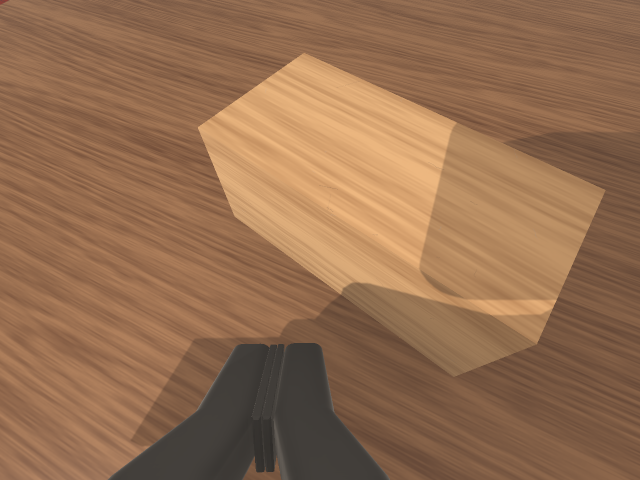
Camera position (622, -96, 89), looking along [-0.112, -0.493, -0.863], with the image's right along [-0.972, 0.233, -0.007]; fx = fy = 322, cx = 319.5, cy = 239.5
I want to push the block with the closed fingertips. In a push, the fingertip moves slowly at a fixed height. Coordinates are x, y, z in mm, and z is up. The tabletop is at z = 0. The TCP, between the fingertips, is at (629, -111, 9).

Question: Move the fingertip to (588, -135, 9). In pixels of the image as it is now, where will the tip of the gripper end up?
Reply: (407, 241)

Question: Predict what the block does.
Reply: It slides, and turns counterclockwise by about 35° (seen from above).

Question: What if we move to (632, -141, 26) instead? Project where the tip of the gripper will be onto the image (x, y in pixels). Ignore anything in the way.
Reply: (233, 224)

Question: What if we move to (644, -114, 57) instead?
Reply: (73, 295)

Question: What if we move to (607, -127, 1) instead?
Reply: (348, 295)
